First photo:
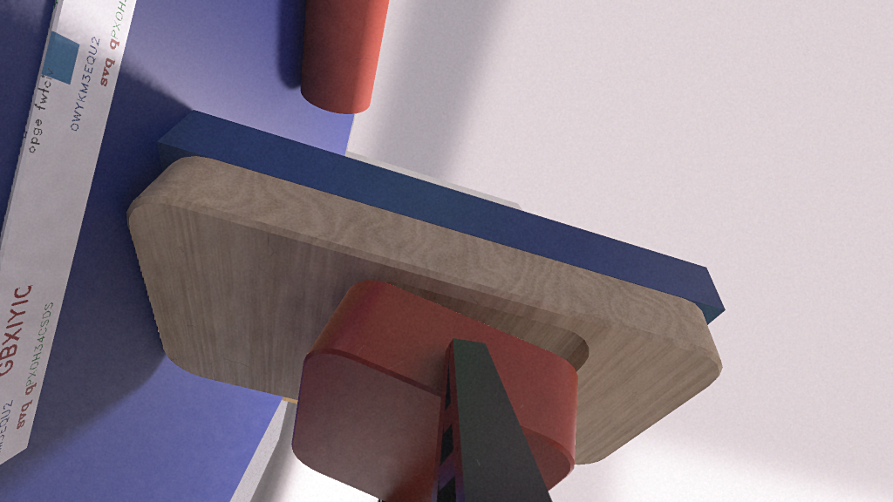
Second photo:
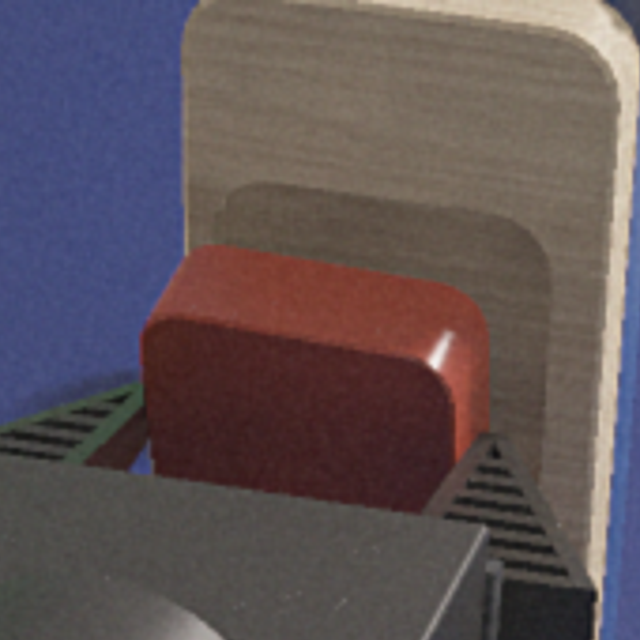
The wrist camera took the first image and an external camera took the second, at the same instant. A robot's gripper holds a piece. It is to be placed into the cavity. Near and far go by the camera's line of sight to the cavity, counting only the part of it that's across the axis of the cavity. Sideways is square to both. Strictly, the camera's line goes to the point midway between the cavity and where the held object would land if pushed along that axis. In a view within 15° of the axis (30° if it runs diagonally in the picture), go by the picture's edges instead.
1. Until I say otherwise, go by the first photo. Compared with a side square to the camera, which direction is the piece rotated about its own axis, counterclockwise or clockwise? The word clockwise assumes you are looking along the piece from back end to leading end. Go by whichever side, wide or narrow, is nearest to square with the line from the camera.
clockwise
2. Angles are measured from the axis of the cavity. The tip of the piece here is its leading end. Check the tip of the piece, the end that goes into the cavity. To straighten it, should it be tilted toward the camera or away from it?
Toward the camera
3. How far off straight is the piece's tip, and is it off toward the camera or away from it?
4°, away from the camera
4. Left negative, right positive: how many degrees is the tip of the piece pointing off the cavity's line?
9°
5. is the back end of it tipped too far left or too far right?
left
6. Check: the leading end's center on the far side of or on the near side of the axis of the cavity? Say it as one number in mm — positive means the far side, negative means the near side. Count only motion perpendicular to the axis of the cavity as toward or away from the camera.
-6
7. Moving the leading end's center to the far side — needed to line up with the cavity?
yes
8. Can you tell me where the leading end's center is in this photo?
[437, 383]
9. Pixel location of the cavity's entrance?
[449, 371]
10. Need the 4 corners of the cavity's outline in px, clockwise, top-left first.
[358, 271], [607, 340], [510, 439], [330, 395]
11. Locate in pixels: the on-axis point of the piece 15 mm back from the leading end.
[419, 438]
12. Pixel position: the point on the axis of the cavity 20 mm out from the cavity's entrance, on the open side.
[440, 445]
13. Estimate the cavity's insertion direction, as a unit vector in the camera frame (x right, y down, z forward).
[0.11, -0.68, 0.72]
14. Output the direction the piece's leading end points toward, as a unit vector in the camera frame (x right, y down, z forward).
[0.26, -0.60, 0.76]
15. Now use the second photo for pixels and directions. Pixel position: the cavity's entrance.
[377, 357]
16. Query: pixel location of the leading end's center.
[337, 392]
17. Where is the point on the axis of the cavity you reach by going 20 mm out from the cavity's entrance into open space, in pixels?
[345, 412]
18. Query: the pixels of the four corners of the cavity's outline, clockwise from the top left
[211, 173], [555, 222], [537, 534], [214, 481]
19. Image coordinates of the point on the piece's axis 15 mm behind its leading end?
[308, 447]
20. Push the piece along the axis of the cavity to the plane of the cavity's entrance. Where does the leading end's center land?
[348, 373]
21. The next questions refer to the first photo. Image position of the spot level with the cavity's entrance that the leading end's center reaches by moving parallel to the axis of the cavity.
[440, 358]
